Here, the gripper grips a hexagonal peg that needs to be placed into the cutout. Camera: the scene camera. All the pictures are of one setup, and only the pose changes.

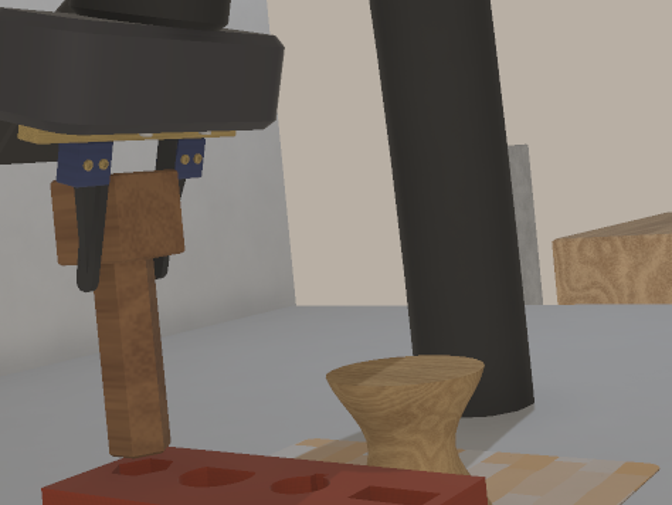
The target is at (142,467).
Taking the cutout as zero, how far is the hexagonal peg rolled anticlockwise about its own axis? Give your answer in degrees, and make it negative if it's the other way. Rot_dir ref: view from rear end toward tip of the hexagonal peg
0.0
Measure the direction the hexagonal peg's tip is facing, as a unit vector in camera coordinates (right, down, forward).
[0.10, 1.00, 0.01]

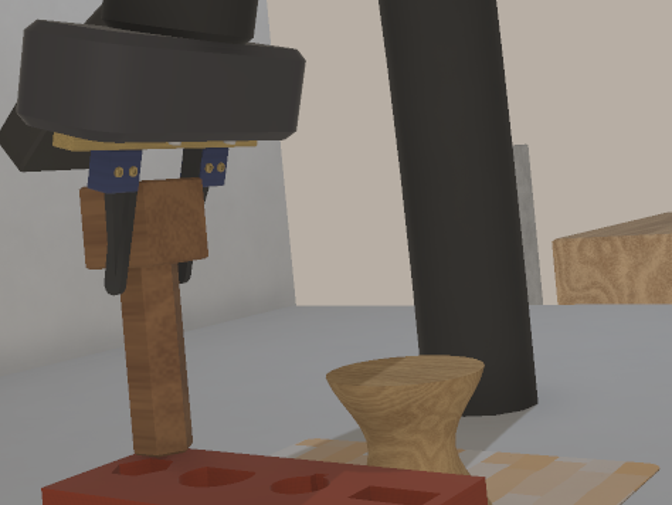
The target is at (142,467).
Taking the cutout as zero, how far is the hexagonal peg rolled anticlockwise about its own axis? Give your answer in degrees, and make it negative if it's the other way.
+0.4
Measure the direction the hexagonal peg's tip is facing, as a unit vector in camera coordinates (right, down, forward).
[0.09, 1.00, -0.01]

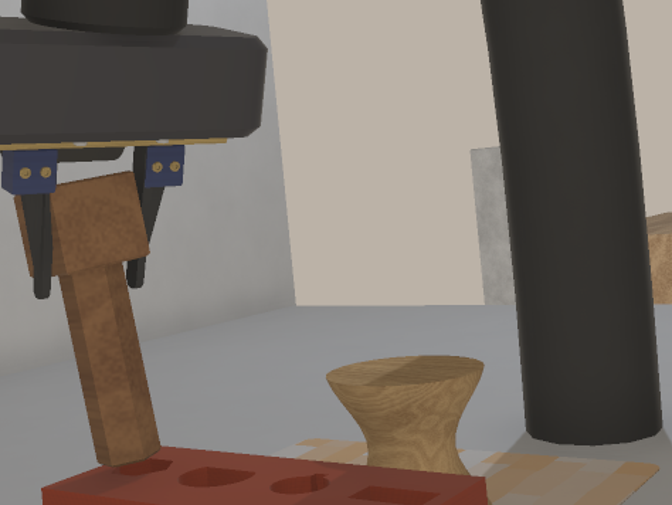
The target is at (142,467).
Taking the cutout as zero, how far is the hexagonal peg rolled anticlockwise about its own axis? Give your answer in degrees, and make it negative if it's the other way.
-17.8
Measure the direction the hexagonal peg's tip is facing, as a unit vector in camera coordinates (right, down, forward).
[0.20, 0.98, 0.02]

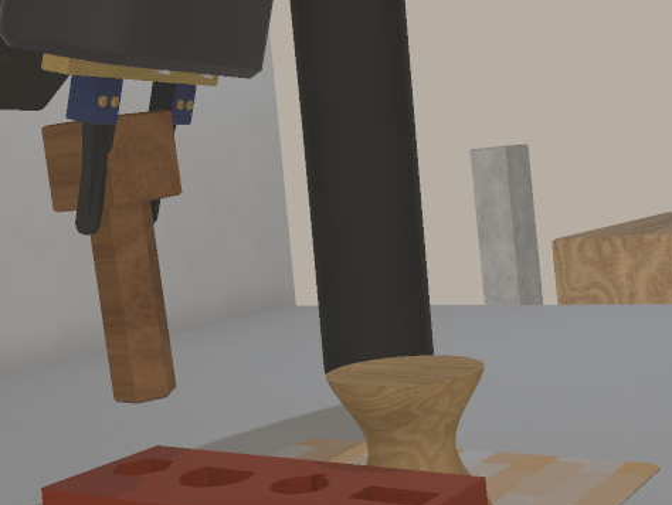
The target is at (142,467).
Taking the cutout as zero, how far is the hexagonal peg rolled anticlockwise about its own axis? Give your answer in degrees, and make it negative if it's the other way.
-2.7
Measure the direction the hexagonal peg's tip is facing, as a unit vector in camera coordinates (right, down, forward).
[0.13, 0.99, 0.06]

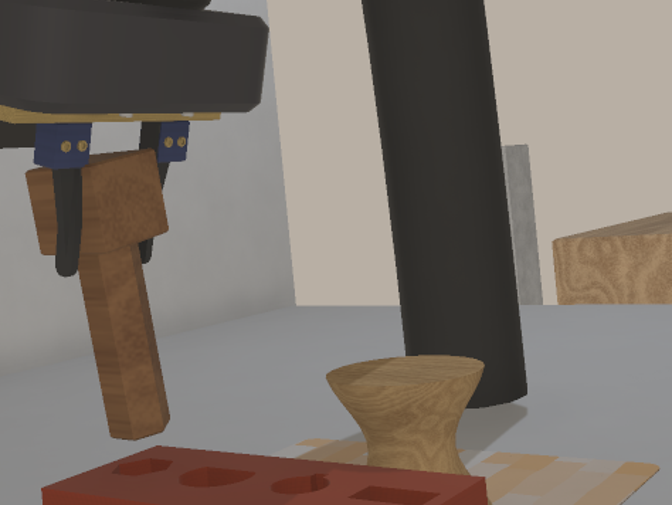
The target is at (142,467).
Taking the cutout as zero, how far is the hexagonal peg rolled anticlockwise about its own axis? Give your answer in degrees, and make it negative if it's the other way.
0.0
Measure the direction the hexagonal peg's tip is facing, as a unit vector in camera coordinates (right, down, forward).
[0.17, 0.98, 0.13]

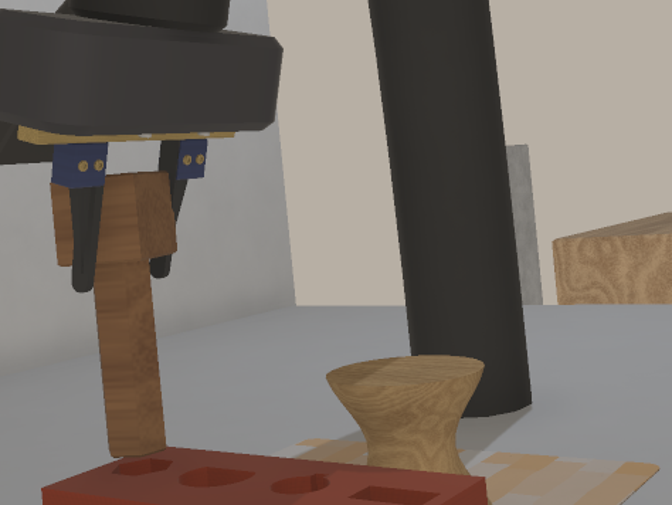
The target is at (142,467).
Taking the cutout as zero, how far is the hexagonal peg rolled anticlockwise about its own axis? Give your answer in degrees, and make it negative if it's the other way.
+19.2
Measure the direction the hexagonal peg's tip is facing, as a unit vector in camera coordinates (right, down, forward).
[0.09, 1.00, 0.01]

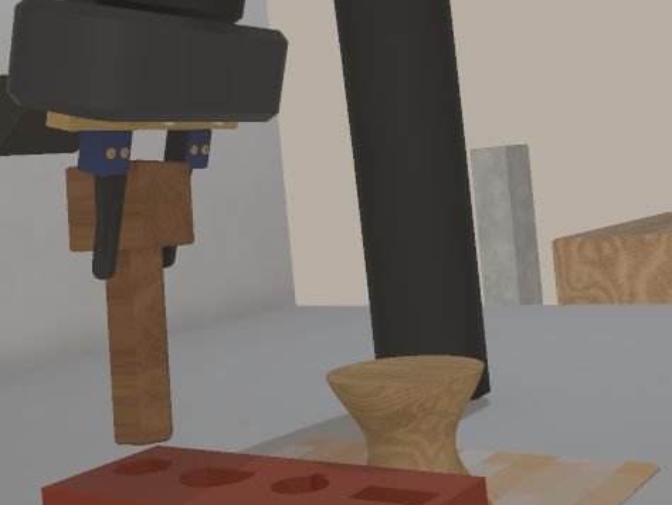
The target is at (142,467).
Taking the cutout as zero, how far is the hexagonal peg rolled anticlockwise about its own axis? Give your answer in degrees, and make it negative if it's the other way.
+8.1
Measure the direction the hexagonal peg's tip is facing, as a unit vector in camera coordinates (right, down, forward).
[0.06, 1.00, -0.04]

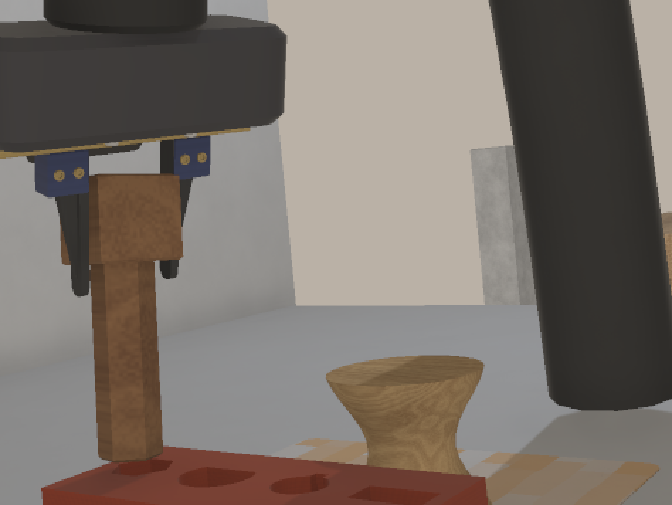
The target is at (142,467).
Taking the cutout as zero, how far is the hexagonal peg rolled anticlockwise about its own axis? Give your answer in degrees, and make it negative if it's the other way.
-17.5
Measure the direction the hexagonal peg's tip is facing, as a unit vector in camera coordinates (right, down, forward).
[0.05, 1.00, -0.05]
